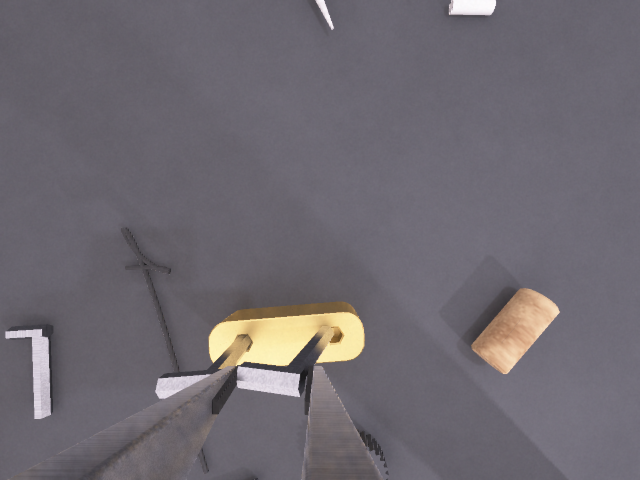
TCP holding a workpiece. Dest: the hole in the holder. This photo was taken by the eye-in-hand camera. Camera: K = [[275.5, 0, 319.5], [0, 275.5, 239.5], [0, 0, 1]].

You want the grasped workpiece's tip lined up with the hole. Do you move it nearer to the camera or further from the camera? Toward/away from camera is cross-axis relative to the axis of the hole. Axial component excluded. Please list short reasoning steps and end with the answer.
Tip at (326, 332), hole at (334, 335)
Gap along the axis ≈ 2.9 mm
Pushed straight in, it lands at (326, 331)
Its miss has a component of 5.0 px nearer to the camera
Scale that way ≈ 1.66 px/mm
Offset = 5.0 / 1.66 = 3.0 mm
=> Further
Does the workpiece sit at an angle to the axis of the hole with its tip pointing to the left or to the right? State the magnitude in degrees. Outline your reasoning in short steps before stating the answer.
Tip at (326, 332)
50 mm back along its center line: (299, 369)
If it were straight, that would be at (328, 369)
The difference has a component of 29.8 px to the left
At about 2.38 px/mm, that's 29.8 / 2.38 = 12.5 mm
Its back end leans asin(12.5 / 50) = 14° that way, so its tip points to the right
=> Right, 14°
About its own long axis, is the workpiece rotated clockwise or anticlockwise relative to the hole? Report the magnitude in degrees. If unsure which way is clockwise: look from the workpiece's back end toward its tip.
Clockwise, 5°
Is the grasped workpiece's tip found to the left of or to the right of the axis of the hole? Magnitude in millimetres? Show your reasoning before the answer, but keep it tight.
Tip at (326, 332), hole at (334, 335)
Gap along the axis ≈ 2.9 mm
Pushed straight in, it lands at (326, 331)
Its miss has a component of 7.1 px to the left
Scale that way ≈ 1.64 px/mm
Offset = 7.1 / 1.64 = 4.3 mm
=> Left, 4.3 mm
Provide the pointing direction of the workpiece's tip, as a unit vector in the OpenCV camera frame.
[0.26, 0.02, 0.97]
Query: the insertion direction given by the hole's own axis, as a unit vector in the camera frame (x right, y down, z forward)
[0.01, 0.03, 1.00]
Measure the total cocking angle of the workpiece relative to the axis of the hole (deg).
15°
